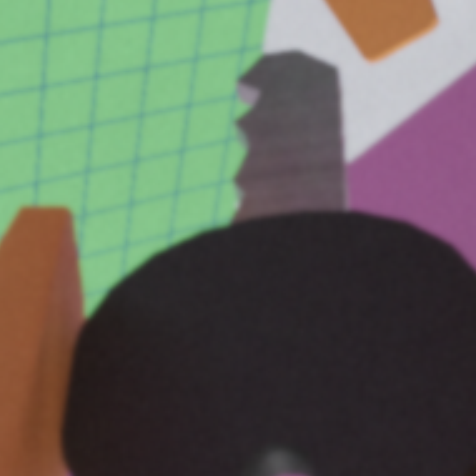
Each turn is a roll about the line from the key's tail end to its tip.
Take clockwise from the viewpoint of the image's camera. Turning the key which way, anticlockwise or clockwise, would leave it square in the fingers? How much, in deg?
clockwise, 10°

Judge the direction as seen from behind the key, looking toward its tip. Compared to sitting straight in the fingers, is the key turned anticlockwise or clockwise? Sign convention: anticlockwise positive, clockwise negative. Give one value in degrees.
10

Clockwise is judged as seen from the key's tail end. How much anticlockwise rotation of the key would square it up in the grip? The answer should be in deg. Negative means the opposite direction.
-10
